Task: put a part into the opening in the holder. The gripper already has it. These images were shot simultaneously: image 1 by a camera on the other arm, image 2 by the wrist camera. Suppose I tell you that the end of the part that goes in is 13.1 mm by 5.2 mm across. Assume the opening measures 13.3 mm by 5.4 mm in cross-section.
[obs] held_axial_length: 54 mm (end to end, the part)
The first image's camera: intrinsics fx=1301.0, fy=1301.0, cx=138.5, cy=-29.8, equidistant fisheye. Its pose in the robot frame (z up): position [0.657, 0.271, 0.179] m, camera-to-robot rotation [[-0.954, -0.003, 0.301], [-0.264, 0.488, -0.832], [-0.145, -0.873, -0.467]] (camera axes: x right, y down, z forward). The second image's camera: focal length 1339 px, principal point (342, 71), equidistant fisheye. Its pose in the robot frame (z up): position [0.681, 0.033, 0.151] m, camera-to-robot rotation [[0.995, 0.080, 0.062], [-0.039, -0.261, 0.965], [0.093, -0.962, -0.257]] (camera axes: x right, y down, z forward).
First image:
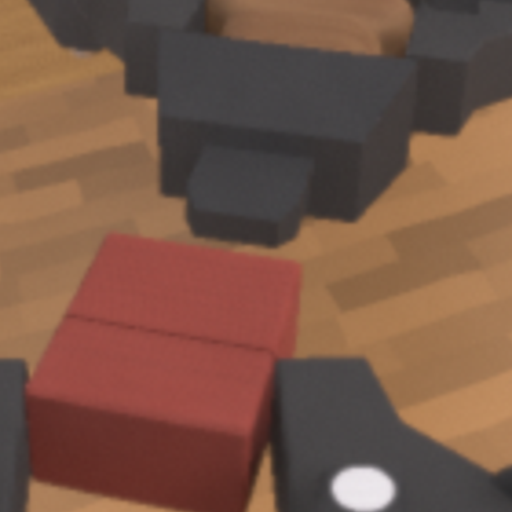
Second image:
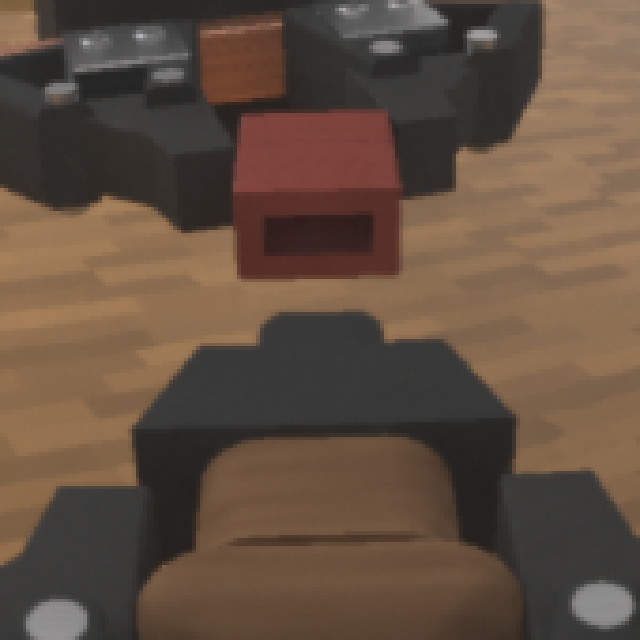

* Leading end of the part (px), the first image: (235, 229)
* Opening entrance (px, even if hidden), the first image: (201, 294)
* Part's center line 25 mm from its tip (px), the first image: (277, 116)
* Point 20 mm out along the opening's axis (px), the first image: (243, 186)
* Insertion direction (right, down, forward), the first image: [-0.28, 0.40, -0.87]
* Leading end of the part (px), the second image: (320, 327)
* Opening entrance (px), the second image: (318, 235)
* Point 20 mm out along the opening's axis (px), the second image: (320, 323)
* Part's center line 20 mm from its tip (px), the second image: (324, 434)
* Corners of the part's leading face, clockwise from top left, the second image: (276, 313), (364, 310), (365, 340), (277, 343)
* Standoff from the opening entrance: 0.016 m
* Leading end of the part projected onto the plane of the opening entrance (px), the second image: (318, 257)
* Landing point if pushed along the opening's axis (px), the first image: (200, 317)

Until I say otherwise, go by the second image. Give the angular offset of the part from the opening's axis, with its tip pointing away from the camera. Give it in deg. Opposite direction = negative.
0

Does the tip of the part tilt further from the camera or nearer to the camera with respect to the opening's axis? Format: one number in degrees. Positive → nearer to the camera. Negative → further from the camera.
0

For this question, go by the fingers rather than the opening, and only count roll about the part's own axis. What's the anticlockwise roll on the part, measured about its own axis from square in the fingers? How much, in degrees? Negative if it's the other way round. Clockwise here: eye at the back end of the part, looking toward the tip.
0

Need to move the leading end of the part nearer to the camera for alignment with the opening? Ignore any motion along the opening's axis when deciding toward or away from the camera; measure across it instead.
Yes

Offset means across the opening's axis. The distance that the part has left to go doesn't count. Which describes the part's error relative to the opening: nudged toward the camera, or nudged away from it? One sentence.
It's nudged away from the camera.

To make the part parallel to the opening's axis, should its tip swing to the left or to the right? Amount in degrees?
0°

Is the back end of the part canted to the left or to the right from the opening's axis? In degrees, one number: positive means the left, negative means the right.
0
